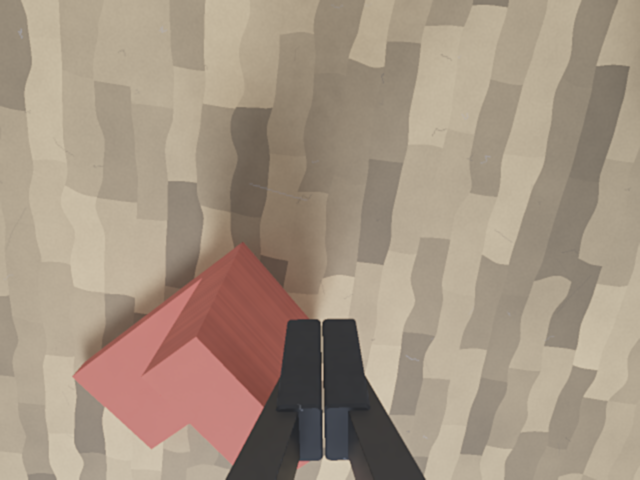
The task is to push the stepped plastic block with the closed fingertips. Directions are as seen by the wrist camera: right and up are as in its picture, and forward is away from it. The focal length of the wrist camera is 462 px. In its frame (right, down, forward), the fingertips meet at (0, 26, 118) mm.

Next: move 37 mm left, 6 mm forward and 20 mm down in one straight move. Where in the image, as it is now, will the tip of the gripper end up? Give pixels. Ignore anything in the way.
(185, 410)

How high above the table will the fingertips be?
66 mm

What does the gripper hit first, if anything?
The stepped plastic block

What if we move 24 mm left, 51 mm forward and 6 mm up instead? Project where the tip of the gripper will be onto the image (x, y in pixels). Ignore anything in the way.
(254, 293)

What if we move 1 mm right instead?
(326, 340)

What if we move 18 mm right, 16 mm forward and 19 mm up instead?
(385, 261)

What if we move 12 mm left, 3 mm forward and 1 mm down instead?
(275, 342)
